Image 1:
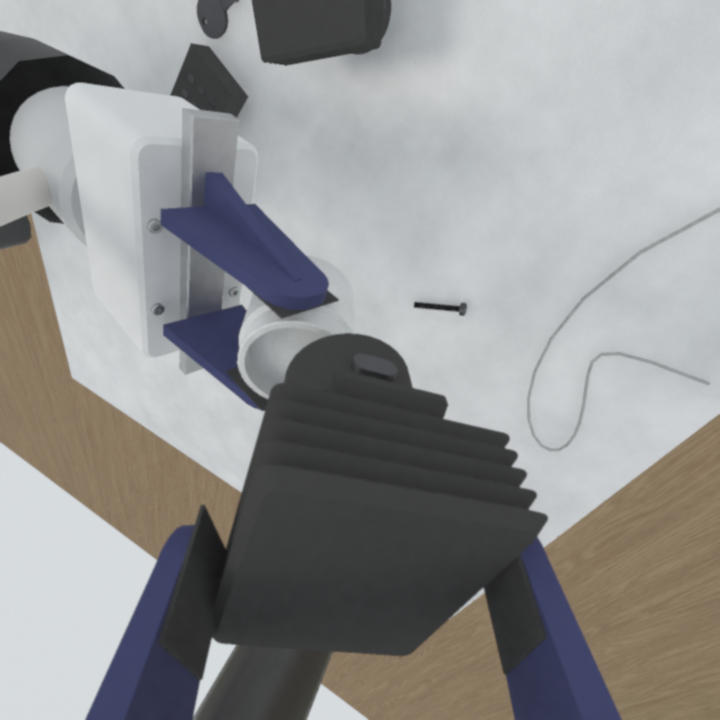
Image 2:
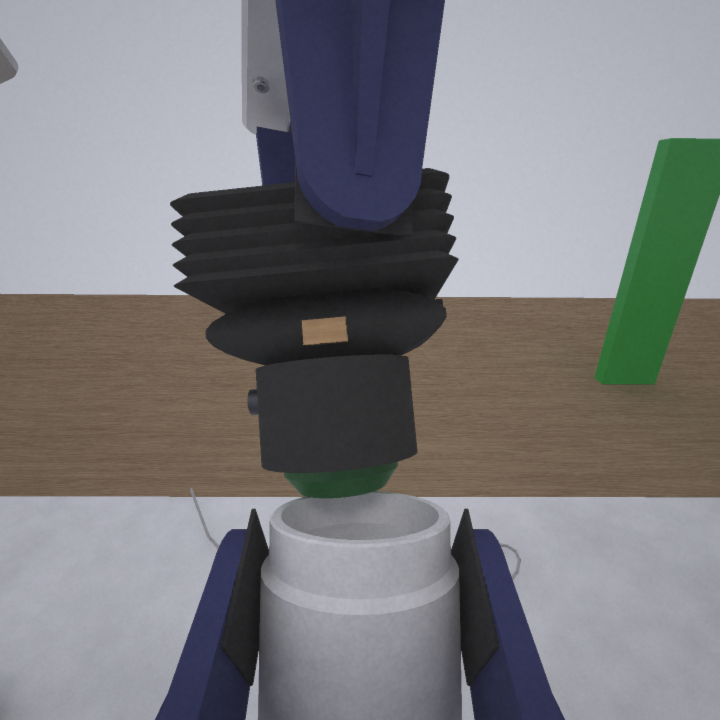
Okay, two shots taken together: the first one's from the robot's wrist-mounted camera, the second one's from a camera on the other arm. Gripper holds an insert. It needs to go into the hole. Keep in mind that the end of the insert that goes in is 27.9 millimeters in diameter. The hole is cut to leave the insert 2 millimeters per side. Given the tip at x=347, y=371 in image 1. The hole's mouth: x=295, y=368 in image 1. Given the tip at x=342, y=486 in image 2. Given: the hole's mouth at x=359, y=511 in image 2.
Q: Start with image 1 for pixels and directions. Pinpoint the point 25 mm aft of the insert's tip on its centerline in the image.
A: x=349, y=429
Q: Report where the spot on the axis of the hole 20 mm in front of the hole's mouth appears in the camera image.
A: x=288, y=415
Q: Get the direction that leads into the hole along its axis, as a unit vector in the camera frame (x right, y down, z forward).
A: [-0.03, -0.65, 0.76]
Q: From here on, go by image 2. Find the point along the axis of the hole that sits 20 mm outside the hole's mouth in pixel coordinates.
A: x=359, y=413
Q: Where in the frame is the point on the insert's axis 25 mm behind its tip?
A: x=334, y=384
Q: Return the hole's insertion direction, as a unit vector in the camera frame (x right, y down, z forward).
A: [0.00, 1.00, -0.09]
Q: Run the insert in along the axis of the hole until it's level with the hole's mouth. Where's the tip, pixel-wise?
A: x=342, y=492
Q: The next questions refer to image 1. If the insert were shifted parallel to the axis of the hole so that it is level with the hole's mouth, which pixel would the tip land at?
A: x=347, y=368
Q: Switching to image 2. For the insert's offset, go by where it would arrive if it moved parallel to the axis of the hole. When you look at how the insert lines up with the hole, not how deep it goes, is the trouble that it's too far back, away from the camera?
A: Yes
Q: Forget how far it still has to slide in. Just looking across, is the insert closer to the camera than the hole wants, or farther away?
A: farther away
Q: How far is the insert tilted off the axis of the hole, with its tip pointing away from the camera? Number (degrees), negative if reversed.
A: 0
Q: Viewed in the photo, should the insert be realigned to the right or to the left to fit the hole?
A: Right
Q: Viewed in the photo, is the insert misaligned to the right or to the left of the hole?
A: Left
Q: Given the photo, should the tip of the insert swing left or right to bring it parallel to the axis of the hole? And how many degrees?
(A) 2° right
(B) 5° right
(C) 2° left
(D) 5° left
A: D
